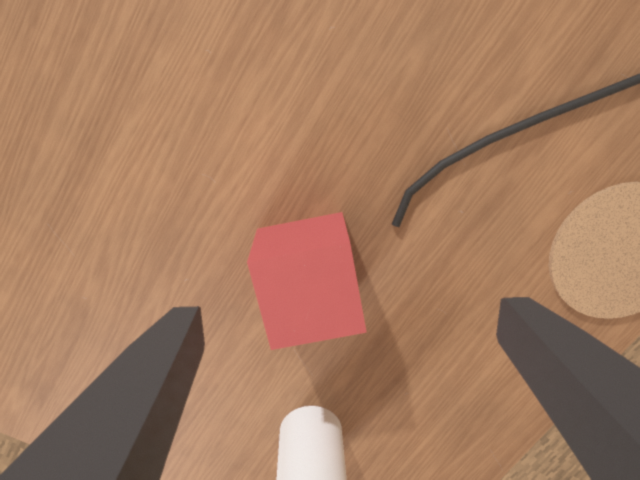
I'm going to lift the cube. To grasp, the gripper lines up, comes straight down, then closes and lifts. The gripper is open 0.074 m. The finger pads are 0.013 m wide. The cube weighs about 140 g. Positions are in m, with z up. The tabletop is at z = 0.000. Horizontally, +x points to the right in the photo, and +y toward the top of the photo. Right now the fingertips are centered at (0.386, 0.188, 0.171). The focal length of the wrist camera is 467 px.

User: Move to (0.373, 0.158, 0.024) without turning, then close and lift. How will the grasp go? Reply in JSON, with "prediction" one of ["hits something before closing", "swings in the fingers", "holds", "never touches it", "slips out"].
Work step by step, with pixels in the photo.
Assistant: Open fingertips: (237, 238) and (368, 235)
Their height above the table: 0.024 m
Way in: clear.
The fingers overlap it by 0.029 m from their tips.
Width at the pads: 0.054 m
Once gripped, the pads press on it about 5° from head-on.
Weight: about 140 g
Center of mass: (308, 277), 0.025 m horizontally from the middle of where it's gripped
The pads can hold that.
Answer: {"prediction": "holds"}
